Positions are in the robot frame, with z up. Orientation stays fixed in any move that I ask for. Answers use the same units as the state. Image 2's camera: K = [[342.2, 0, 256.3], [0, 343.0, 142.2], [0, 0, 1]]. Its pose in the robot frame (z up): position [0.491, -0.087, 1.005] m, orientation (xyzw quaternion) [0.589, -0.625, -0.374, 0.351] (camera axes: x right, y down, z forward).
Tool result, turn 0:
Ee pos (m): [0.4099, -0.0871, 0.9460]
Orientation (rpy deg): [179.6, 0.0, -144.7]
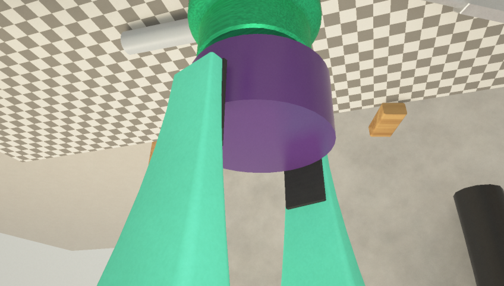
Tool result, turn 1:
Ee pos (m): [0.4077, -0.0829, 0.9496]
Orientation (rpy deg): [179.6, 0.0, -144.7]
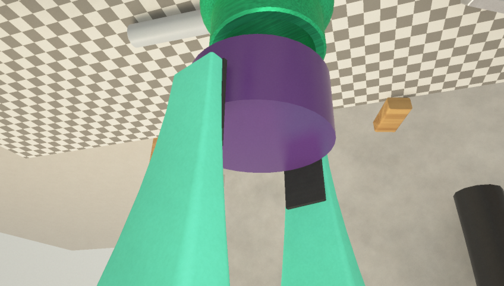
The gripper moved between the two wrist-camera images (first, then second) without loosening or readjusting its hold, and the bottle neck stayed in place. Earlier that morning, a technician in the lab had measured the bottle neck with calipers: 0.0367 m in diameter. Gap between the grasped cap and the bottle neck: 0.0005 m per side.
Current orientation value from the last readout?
[179.6, 0.0, -144.7]
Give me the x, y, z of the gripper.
[0.4077, -0.0829, 0.9496]
